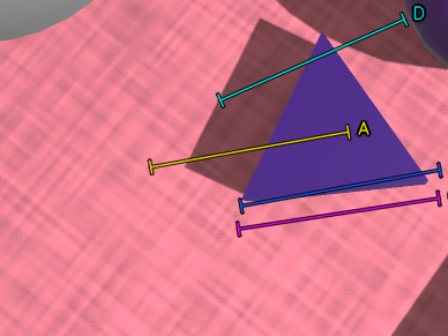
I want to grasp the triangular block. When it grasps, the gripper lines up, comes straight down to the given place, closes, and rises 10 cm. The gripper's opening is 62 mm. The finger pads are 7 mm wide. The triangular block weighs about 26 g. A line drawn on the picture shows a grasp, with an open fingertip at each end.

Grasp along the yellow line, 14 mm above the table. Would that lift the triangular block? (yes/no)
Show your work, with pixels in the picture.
Open fingertips: (150, 167) and (348, 131)
Way in: a finger hits the triangular block at (358, 137).
Answer: no
